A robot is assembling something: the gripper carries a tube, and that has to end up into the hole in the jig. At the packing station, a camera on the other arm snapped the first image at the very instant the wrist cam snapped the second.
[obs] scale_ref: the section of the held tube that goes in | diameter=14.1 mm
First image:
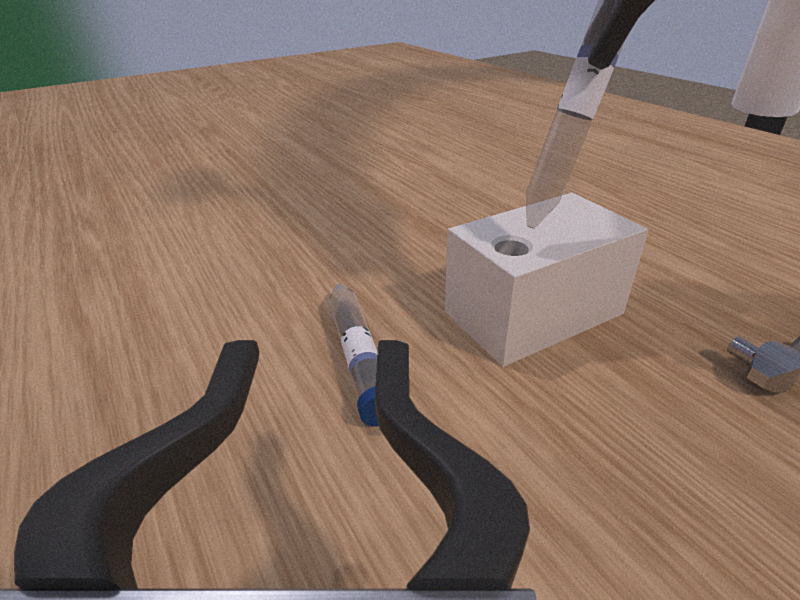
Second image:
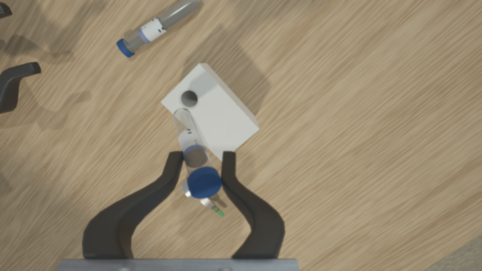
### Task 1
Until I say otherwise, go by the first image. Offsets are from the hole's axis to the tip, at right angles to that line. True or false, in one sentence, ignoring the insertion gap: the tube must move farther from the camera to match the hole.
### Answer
True, it must move farther from the camera.
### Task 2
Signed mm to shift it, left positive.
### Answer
6.7 mm
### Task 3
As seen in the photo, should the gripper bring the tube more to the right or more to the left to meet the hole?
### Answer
It should bring it more to the left.
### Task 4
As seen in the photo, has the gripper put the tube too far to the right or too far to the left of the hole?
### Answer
It has put it too far to the right.
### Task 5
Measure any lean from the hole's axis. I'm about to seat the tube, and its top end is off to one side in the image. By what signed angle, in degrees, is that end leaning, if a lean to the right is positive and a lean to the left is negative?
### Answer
14°
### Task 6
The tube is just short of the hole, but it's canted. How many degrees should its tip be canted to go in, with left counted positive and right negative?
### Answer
-14°
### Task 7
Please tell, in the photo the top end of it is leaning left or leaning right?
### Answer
right
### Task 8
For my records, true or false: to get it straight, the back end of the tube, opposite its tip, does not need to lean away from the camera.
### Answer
True
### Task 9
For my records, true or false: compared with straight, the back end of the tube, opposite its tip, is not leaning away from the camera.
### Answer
False
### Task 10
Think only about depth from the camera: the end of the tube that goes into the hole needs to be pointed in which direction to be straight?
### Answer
Away from the camera
